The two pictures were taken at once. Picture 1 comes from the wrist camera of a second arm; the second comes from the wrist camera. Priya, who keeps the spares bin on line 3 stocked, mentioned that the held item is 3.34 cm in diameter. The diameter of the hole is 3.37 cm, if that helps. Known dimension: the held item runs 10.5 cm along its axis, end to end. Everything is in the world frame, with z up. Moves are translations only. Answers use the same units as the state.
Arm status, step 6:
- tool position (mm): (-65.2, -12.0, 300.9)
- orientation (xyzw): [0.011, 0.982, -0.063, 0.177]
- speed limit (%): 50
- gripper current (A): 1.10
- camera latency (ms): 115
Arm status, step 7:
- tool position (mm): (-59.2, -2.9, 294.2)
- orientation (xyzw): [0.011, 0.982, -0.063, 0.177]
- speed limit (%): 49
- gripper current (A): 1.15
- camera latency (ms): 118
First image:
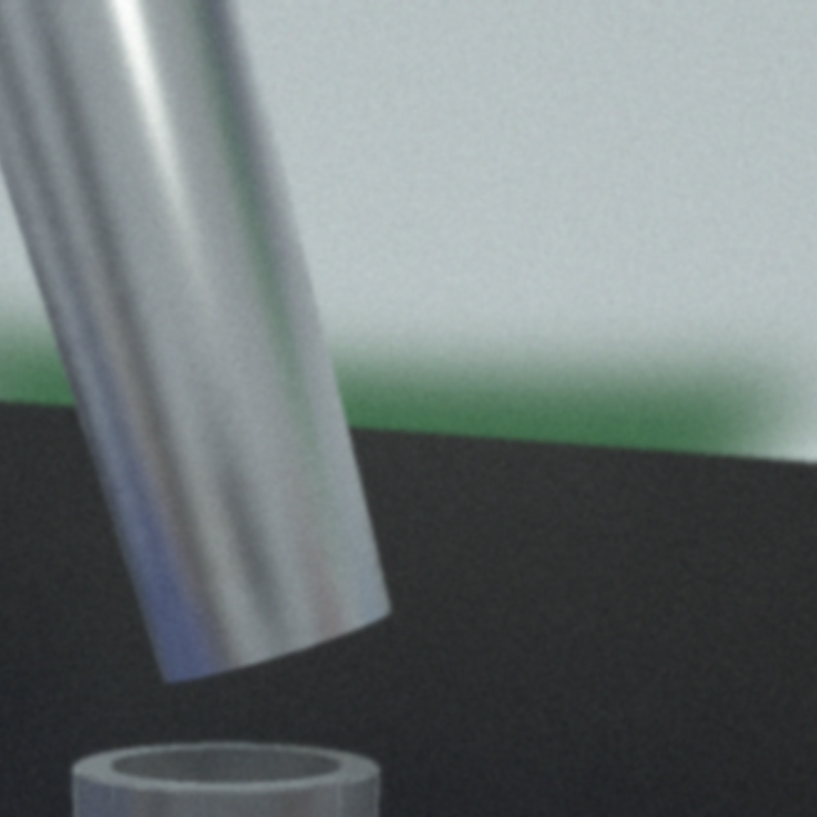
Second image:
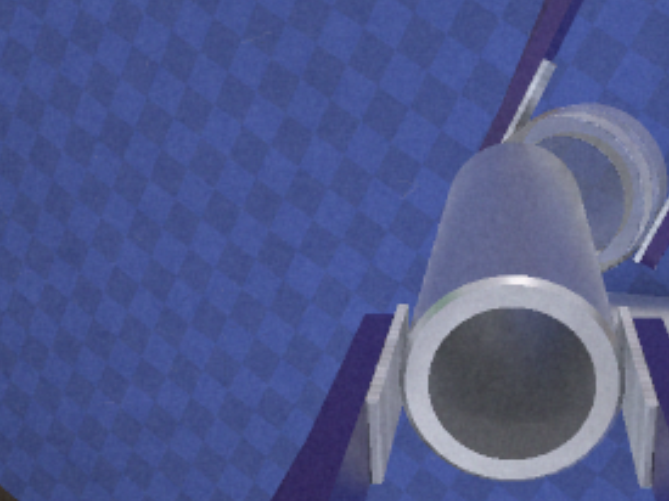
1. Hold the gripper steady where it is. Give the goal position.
(-59.2, -2.9, 294.2)

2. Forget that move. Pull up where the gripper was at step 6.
(-65.2, -12.0, 300.9)
